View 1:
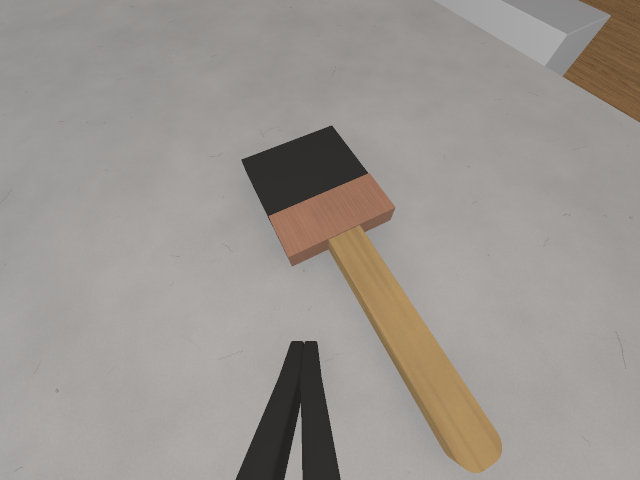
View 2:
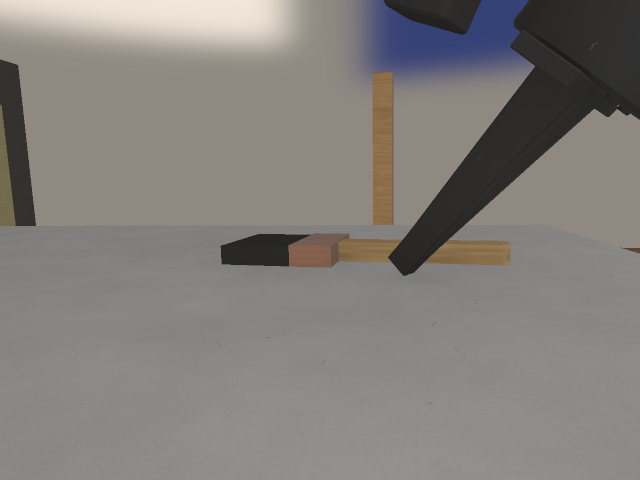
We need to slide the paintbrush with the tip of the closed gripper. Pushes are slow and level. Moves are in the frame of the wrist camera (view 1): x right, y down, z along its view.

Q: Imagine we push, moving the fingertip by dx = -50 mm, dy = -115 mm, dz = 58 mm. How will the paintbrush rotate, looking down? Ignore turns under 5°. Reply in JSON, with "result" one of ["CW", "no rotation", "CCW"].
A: {"result": "no rotation"}
